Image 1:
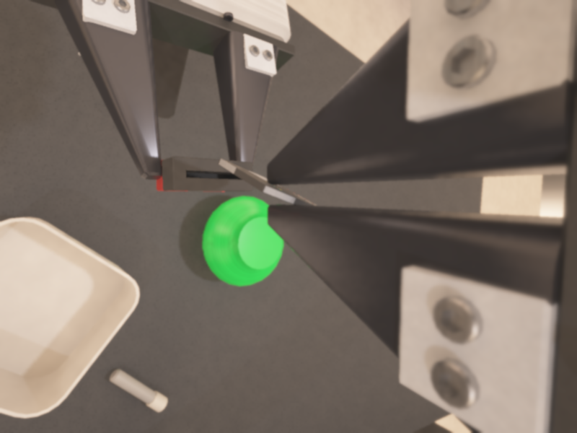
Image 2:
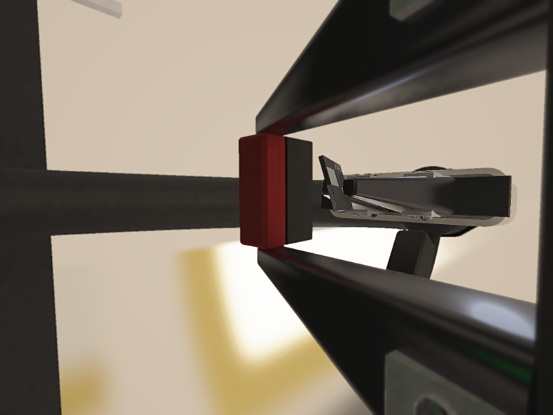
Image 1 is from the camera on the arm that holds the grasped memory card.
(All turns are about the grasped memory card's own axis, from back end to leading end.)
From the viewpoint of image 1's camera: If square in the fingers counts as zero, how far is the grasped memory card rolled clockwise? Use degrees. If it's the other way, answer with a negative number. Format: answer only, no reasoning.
18
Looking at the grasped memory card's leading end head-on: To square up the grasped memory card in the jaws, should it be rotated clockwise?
Yes
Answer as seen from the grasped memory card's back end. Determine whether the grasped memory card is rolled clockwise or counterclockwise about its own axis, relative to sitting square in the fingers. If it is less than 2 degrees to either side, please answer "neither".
Clockwise
